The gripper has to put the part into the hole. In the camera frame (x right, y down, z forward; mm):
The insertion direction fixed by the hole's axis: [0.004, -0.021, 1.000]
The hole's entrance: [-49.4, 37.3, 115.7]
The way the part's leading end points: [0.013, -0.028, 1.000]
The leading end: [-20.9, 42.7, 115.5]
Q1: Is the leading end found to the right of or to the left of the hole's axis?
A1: Right
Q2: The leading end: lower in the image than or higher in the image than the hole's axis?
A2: Lower
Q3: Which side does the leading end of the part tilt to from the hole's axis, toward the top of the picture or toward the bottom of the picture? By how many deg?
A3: 0 deg
